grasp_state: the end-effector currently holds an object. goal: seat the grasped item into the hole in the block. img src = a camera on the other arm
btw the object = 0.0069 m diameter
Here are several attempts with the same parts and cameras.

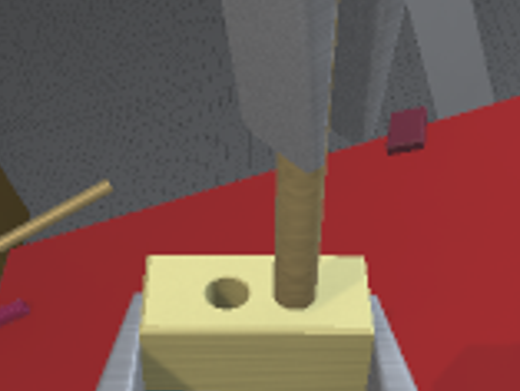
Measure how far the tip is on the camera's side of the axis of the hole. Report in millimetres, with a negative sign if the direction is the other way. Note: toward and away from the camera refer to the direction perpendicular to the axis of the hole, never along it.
2.0
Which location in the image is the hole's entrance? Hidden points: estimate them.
(226, 292)
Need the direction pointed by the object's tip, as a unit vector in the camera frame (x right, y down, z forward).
[0.03, 0.64, 0.76]

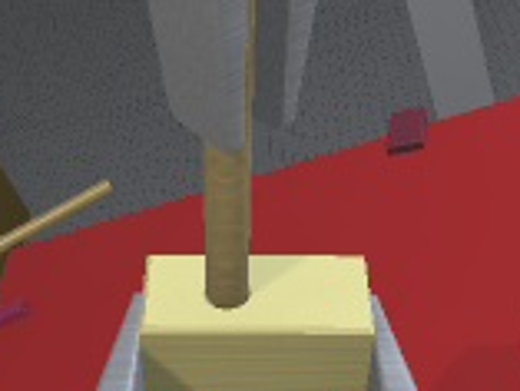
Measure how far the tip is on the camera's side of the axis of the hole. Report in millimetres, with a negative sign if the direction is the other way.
0.1
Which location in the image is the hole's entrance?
(226, 292)
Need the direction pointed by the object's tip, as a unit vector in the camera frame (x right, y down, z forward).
[0.00, 0.71, 0.70]
